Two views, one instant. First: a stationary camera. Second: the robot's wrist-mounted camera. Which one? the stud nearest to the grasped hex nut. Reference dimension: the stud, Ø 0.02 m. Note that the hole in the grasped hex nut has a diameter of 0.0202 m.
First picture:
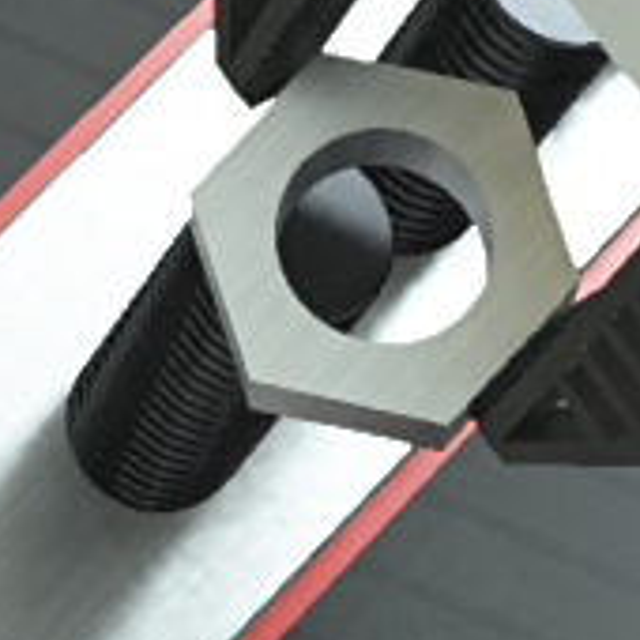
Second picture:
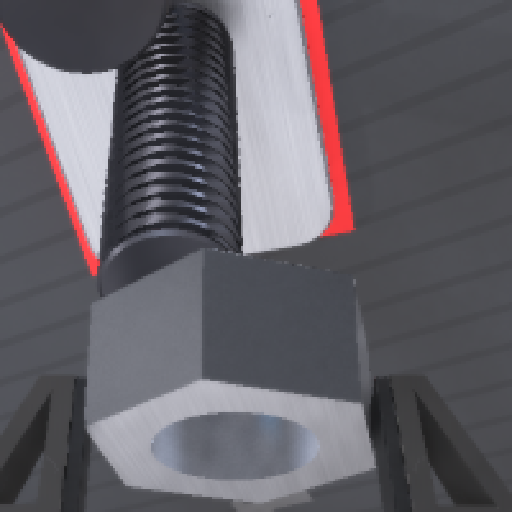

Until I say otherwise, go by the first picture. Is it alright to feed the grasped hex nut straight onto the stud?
No. Swing the grasped hex nut's rear end 15 degrees to the right and 9 degrees toward the top of the picture, pivoting on its leading end. Shift the grasped hex nut 5.2 mm to the left and 6.4 mm toward the top of the picture. Then guide it straight on.
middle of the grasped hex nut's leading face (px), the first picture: (379, 268)
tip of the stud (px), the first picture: (301, 230)
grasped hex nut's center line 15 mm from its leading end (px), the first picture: (383, 238)
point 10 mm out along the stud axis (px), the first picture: (328, 195)
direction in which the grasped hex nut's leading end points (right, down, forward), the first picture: [0.11, 0.31, 0.94]
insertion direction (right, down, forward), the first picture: [-0.15, 0.46, 0.88]
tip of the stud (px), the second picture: (170, 289)
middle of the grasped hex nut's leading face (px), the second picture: (233, 325)
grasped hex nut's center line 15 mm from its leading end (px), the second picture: (234, 433)
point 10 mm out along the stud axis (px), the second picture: (169, 340)
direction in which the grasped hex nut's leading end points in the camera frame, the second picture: [0.02, -0.87, 0.49]
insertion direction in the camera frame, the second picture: [0.01, -0.68, 0.73]
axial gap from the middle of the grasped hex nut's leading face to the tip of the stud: 7.9 mm
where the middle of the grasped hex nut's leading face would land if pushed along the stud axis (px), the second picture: (232, 284)
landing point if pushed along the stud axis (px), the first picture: (357, 295)

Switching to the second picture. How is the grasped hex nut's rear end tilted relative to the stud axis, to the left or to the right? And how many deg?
left, 1 degree
